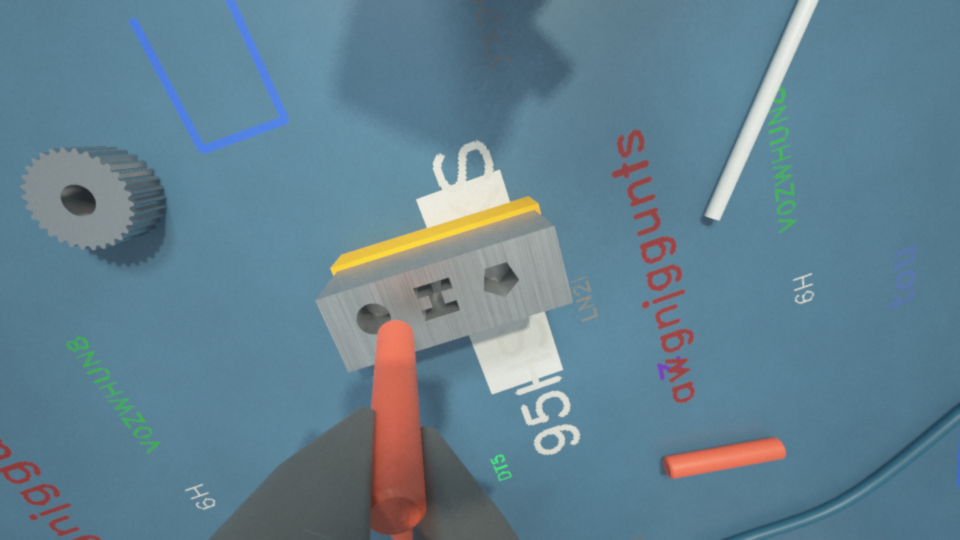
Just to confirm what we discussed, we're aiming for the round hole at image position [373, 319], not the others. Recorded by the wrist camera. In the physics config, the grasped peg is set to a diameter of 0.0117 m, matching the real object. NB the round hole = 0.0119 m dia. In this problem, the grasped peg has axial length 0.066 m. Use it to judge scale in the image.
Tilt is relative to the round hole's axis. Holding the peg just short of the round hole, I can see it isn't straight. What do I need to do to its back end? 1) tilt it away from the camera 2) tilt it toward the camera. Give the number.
2
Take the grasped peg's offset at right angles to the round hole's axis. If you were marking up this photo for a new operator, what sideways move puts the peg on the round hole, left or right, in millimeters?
Left, 8.4 mm
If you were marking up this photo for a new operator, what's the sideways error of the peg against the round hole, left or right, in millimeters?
Right, 8.4 mm
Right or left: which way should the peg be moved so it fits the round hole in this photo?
left
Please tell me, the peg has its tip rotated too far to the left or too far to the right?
Too far to the left.
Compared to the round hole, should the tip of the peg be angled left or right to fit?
Right.
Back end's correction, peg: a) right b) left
b
